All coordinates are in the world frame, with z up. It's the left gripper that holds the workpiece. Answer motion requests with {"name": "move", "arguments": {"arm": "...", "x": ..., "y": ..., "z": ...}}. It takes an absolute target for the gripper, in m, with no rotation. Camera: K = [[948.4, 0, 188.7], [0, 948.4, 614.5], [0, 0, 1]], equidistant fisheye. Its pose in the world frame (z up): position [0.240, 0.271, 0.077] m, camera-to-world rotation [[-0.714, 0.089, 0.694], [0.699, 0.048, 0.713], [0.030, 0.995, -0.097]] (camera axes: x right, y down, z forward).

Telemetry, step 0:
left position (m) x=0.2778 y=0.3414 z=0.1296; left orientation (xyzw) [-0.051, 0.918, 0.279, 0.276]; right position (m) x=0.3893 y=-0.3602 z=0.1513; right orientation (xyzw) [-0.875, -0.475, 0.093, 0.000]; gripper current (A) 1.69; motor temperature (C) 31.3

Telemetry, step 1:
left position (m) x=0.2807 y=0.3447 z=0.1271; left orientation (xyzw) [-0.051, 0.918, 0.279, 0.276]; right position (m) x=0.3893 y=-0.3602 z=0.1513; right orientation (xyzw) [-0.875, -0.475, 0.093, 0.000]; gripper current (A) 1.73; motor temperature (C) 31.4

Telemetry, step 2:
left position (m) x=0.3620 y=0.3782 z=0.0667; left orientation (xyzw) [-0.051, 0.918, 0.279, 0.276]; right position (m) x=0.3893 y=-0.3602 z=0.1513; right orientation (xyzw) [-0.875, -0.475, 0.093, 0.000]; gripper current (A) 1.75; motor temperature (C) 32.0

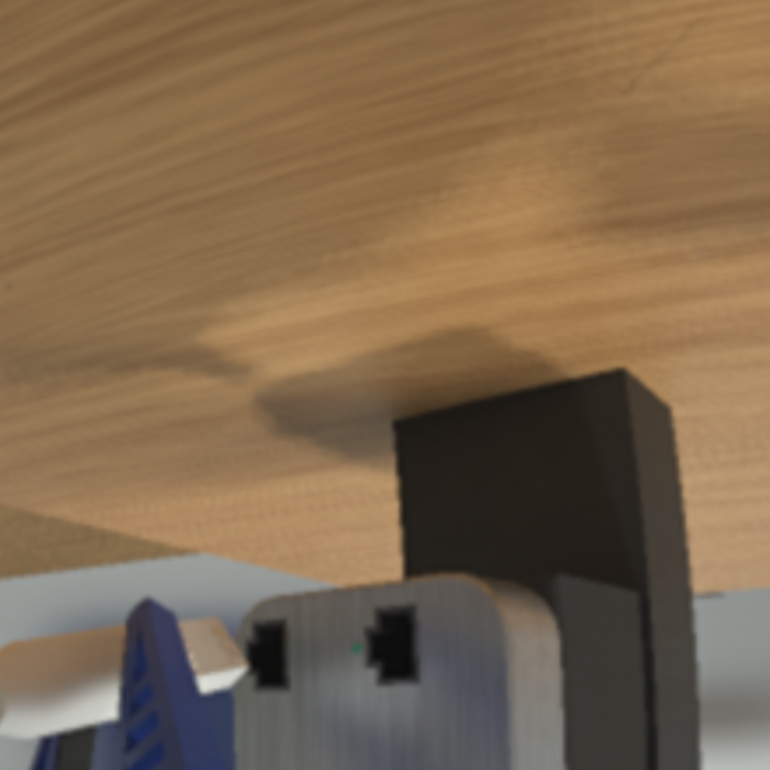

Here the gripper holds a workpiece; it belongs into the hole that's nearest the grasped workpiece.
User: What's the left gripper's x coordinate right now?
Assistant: 0.3620 m
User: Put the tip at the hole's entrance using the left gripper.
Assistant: {"name": "move", "arguments": {"arm": "left", "x": 0.3617, "y": 0.3914, "z": 0.0673}}
